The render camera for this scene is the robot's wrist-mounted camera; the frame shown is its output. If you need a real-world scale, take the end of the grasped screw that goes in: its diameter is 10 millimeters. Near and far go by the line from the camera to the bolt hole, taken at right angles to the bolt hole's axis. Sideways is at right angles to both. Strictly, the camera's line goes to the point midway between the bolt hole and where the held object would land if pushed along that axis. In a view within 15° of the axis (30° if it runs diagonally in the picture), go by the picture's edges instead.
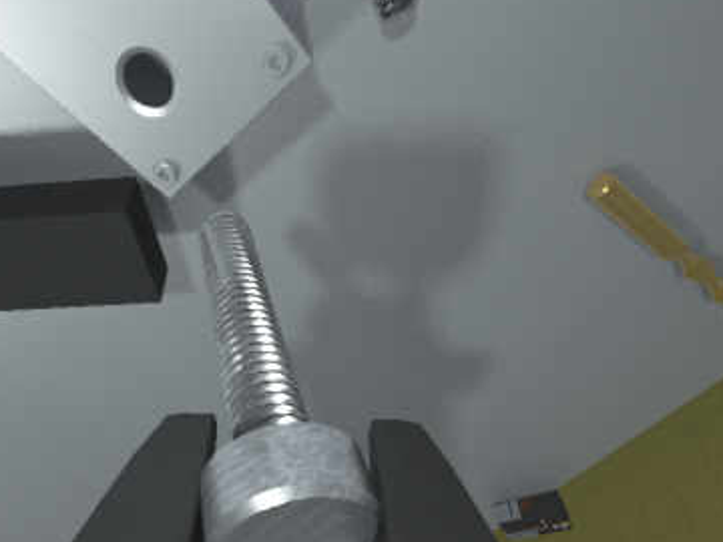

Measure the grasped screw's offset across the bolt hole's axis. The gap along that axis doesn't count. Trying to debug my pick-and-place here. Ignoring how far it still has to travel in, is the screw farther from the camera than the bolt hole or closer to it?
Farther
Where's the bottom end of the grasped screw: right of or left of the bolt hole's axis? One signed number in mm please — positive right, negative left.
21
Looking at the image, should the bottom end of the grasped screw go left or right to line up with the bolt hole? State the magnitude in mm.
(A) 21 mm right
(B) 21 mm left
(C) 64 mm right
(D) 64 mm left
B
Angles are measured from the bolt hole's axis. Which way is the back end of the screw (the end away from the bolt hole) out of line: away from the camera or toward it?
Toward it
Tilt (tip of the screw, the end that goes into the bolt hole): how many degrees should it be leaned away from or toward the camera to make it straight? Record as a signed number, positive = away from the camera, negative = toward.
-13°
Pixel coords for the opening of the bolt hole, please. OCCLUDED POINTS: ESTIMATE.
(147, 83)
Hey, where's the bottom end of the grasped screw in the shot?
(225, 236)
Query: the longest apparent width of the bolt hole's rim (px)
60
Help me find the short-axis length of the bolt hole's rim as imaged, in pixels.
47
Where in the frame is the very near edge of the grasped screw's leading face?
(231, 211)
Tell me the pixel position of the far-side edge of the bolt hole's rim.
(144, 108)
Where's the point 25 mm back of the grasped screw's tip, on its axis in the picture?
(243, 313)
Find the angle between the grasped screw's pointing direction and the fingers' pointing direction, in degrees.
17
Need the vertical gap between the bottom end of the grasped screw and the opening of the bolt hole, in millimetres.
39
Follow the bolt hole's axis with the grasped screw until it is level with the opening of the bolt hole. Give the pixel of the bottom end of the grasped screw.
(239, 128)
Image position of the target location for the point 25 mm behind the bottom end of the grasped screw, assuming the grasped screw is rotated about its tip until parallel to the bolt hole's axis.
(212, 333)
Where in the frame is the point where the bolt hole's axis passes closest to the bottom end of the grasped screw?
(111, 189)
